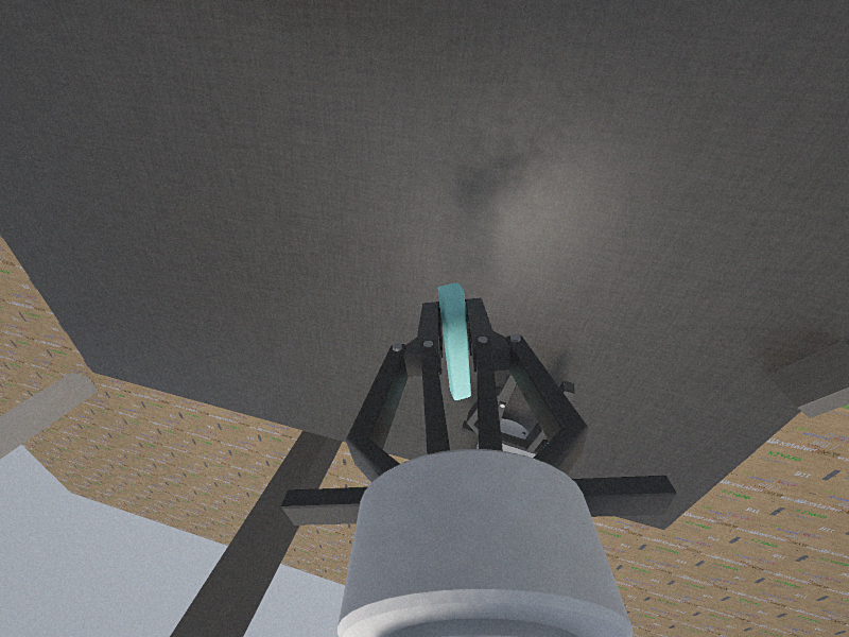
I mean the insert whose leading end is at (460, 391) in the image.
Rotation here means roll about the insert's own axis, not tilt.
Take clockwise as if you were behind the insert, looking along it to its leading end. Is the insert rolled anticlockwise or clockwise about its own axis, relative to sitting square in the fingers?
Anticlockwise
